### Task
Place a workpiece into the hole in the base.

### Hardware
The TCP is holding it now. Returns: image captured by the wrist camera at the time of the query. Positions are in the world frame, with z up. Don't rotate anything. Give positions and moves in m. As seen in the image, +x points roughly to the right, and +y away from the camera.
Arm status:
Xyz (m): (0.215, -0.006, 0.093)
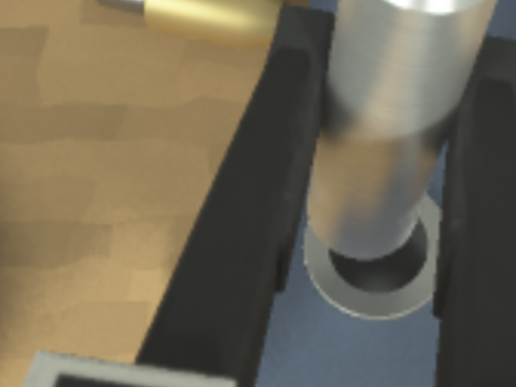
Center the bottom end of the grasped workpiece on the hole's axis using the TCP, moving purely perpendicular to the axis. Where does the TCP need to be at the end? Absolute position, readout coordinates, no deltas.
(0.218, -0.004, 0.093)
